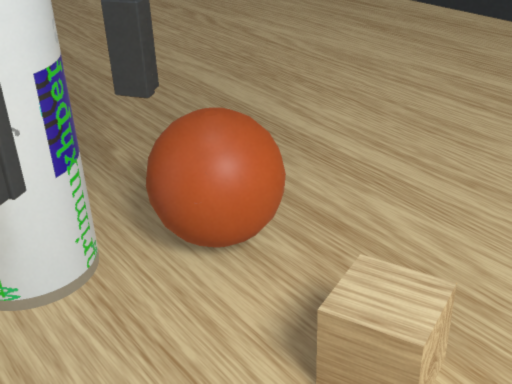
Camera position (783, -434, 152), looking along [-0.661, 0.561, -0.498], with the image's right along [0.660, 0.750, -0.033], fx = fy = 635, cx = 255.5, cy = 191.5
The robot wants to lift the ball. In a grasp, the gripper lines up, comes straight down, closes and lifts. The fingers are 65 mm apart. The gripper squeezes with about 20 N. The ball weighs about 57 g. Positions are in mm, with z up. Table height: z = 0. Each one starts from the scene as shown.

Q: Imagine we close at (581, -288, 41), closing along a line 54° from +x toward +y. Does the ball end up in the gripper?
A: No.

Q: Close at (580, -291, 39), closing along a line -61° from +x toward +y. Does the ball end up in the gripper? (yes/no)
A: no
